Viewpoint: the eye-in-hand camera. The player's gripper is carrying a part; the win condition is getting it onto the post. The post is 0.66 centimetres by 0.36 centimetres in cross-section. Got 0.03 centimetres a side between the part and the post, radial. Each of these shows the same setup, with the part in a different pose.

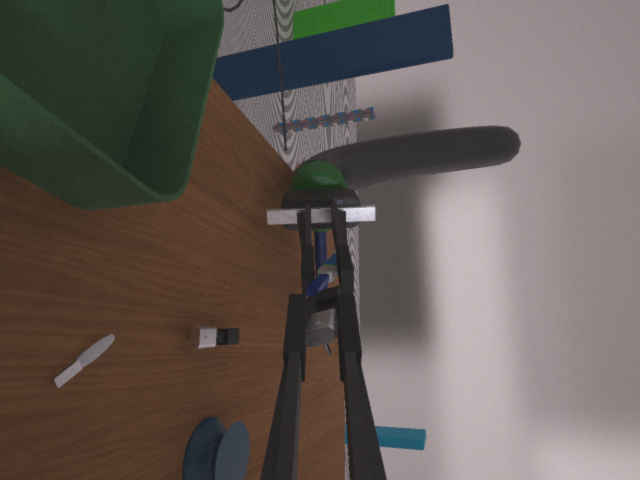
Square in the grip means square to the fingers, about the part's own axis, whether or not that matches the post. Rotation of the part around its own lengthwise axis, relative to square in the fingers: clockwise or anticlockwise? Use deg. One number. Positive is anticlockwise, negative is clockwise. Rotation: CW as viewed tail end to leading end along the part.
18
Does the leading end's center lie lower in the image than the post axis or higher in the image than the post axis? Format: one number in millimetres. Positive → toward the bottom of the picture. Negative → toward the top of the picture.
0.9
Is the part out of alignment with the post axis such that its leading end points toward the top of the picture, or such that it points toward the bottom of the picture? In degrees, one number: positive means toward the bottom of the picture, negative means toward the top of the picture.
-4
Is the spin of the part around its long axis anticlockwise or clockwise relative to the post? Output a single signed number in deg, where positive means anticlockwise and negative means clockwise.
20

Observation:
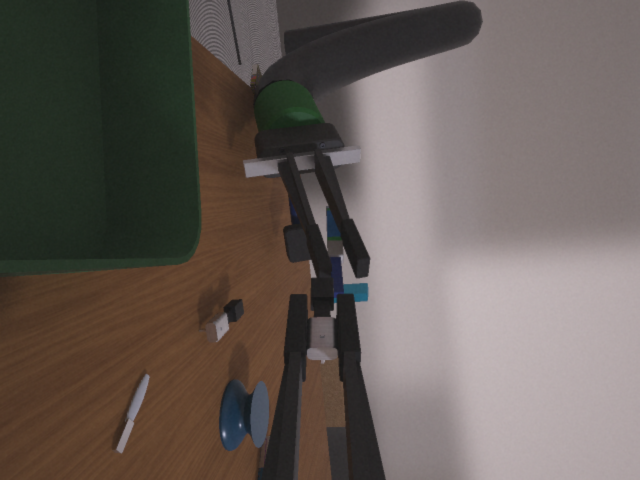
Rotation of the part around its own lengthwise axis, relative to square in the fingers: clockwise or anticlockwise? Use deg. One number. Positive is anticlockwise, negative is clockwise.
0
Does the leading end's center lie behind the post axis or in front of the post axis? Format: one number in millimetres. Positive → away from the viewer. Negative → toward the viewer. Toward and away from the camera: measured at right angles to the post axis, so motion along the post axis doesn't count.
-9.2
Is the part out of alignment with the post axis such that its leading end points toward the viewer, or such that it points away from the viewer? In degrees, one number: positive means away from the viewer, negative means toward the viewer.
0
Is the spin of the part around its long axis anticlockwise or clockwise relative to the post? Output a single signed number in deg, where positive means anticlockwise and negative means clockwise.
0

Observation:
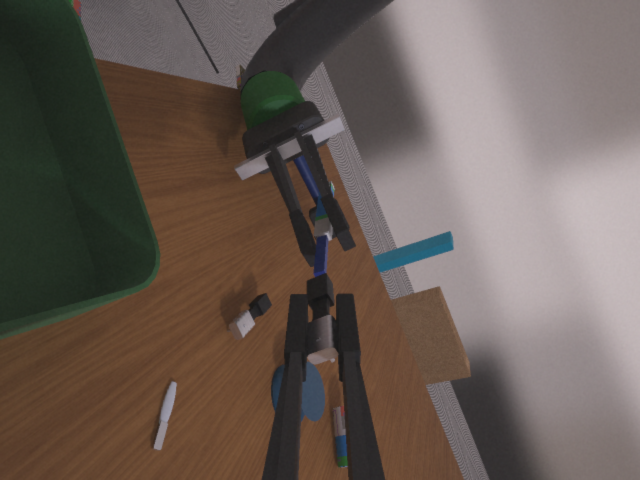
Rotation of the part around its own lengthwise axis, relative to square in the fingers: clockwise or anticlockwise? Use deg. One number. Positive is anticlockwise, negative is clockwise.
26
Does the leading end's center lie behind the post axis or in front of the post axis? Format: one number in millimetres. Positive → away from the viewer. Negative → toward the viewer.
-4.6
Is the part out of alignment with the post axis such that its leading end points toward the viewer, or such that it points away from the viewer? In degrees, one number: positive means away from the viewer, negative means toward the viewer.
2
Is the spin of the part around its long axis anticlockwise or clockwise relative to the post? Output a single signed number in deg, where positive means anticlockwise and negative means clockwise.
5
